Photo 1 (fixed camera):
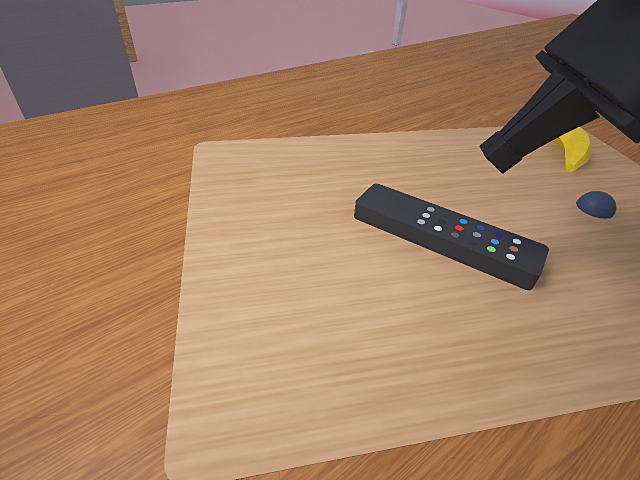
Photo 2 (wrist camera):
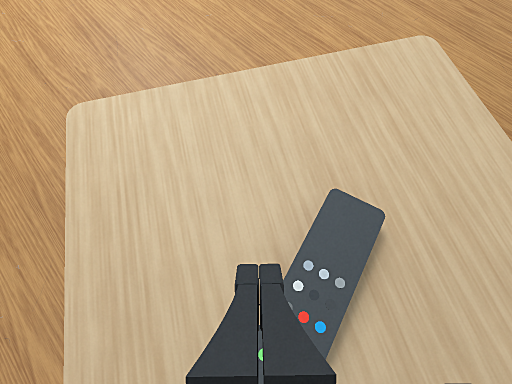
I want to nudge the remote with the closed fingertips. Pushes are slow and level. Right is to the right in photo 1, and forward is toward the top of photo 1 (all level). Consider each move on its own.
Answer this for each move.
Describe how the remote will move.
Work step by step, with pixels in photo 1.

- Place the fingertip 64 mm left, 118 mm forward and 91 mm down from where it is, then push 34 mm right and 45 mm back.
Center of mass: (444, 231)
Path: (369, 178) to (407, 203)
Looking along the push, its line passes 1 mm right of the center of mass.
The fingertip meets that side 70° from head-on, so it slides along it, and the force ends up right of the center of mass.
That turns it counterclockwise.
Answer: It slides, and turns counterclockwise by about 10° (seen from above).

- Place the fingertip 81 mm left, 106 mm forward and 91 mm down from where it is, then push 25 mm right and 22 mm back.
Center of mass: (444, 231)
Path: (354, 183) to (380, 196)
Looking along the push, its line passes 1 mm left of the center of mass.
That leaves almost no lever to turn it.
Answer: It slides along with almost no turn.
